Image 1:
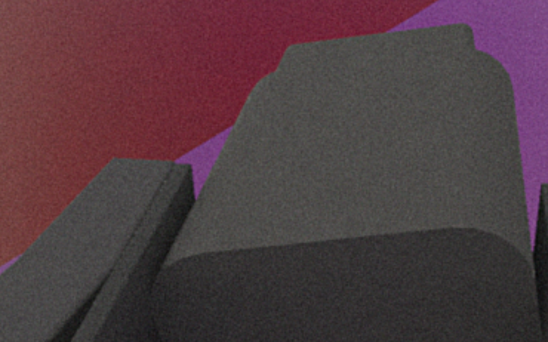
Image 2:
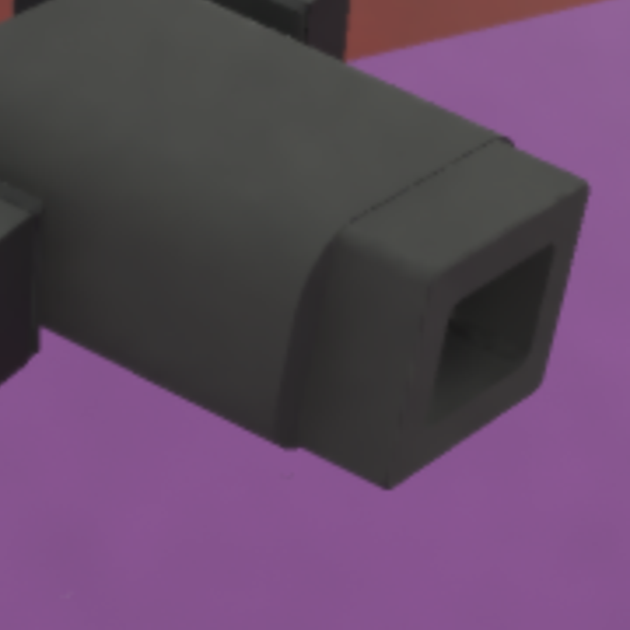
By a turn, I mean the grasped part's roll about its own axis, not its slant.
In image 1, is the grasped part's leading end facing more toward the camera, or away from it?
away
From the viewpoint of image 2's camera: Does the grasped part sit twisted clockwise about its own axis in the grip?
yes
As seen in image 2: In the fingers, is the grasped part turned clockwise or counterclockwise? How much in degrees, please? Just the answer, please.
10.9° clockwise
